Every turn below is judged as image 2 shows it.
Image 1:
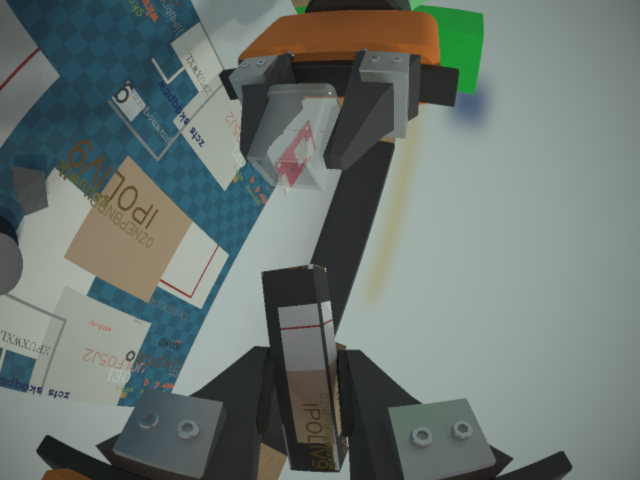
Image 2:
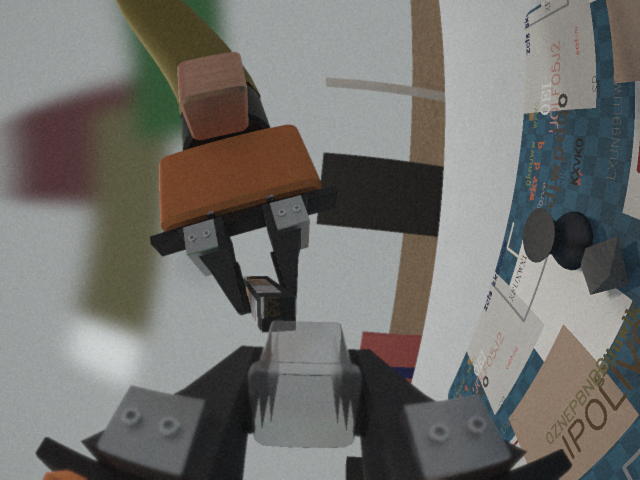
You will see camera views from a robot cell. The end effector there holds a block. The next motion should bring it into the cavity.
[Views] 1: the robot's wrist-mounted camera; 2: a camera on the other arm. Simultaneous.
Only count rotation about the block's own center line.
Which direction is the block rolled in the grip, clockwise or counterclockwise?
clockwise
